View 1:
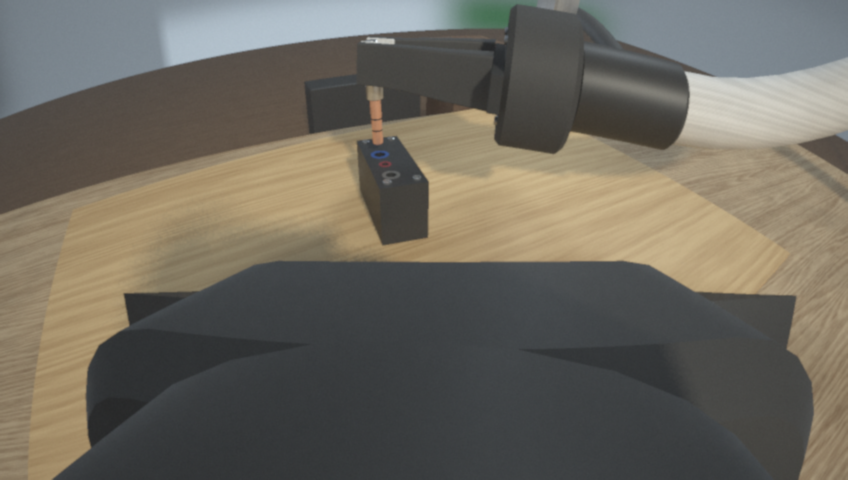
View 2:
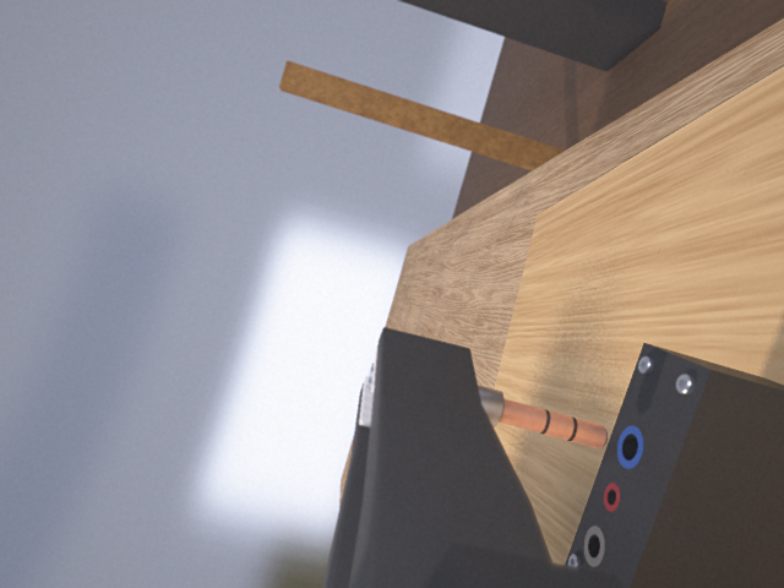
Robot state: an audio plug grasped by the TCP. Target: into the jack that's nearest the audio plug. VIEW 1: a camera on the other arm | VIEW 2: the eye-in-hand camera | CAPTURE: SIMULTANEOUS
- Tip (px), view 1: (378, 143)
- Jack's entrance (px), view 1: (379, 154)
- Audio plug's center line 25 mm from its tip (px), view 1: (375, 105)
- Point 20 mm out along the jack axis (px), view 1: (378, 124)
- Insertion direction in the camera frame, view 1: [-0.01, 0.81, 0.58]
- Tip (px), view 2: (603, 437)
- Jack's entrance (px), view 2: (629, 447)
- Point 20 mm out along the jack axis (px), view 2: (560, 428)
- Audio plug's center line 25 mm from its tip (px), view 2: (514, 414)
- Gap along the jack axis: 7.5 mm
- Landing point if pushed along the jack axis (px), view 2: (628, 444)
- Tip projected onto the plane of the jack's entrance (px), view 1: (378, 154)
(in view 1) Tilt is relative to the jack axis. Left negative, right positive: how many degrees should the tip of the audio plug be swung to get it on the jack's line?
-2°
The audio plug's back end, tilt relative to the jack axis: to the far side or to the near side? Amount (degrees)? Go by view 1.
Near side, 1°
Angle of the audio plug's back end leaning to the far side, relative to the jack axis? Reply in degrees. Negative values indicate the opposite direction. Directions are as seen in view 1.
-1
